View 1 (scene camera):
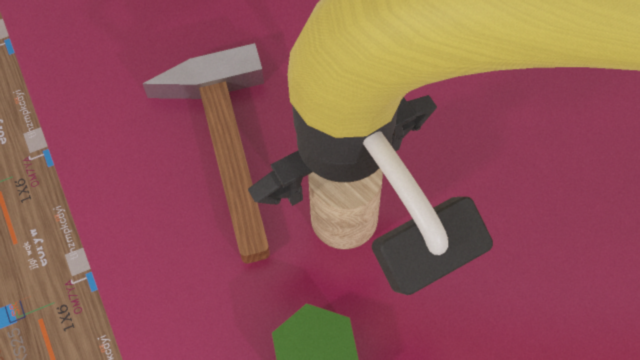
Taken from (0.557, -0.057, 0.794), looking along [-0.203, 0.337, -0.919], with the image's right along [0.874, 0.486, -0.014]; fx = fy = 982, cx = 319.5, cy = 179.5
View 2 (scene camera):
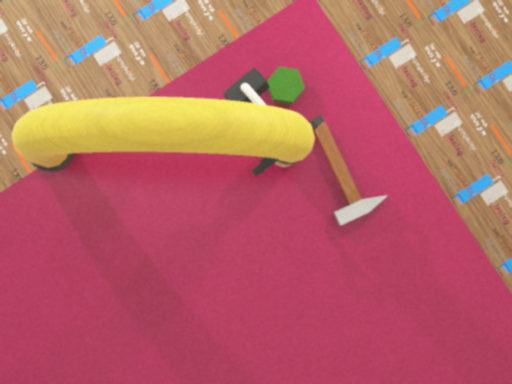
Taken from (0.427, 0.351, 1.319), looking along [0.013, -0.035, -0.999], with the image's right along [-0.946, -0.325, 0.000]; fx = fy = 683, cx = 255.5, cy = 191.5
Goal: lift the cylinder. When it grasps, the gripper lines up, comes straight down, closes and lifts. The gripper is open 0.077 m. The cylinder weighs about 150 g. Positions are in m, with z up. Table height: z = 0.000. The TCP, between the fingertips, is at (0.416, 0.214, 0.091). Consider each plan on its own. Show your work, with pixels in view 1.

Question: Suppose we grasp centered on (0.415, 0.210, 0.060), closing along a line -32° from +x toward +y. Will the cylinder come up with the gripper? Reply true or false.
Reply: Open fingertips: (317, 154) and (364, 231)
Their height above the table: 0.060 m
Way in: clear.
The fingers overlap it by 0.035 m from their tips.
Width at the pads: 0.057 m
Once gripped, the pads press on it head-on.
Weight: about 150 g
Center of mass: (344, 196), 0.004 m horizontally from the middle of where it's gripped
The pads can hold that.
Answer: true

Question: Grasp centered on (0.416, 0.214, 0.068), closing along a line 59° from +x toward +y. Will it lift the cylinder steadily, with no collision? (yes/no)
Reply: Open fingertips: (301, 206) and (384, 162)
Their height above the table: 0.068 m
Way in: clear.
The fingers overlap it by 0.026 m from their tips.
Width at the pads: 0.057 m
Once gripped, the pads press on it head-on.
Weight: about 150 g
Center of mass: (344, 196), 0.003 m horizontally from the middle of where it's gripped
The pads can hold that.
Answer: yes
